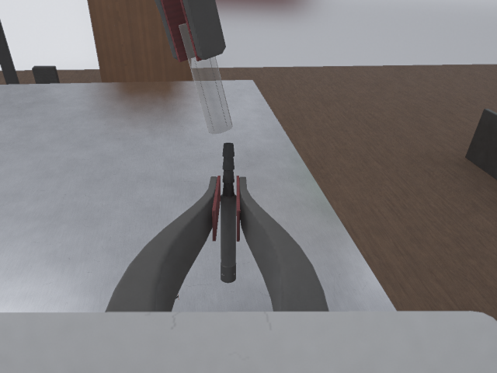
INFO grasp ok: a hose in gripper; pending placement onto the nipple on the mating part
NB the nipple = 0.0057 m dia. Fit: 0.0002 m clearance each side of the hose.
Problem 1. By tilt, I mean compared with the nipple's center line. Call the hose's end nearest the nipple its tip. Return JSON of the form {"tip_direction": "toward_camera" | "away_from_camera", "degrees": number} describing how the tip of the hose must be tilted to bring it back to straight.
{"tip_direction": "toward_camera", "degrees": 11}

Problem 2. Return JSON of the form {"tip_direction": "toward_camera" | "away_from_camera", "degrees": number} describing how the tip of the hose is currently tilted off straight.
{"tip_direction": "away_from_camera", "degrees": 11}

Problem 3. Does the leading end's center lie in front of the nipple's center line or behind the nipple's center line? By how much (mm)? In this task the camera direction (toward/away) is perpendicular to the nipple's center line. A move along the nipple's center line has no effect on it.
Can't tell exactly from this view: somewhere between 10.0 mm in front and 1.0 mm behind. A closer look or another angle would help.

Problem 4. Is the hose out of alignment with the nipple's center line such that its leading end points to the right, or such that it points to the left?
right
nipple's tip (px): [228, 143]
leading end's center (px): [220, 129]
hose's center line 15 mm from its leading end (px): [211, 95]
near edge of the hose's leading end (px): [221, 133]
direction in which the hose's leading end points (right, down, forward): [0.21, 0.86, 0.46]
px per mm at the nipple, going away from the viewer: 0.4
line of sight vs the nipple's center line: 80 deg
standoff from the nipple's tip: 7.0 mm
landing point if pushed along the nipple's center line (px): [220, 145]
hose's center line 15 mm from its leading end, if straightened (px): [220, 93]
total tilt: 17 deg
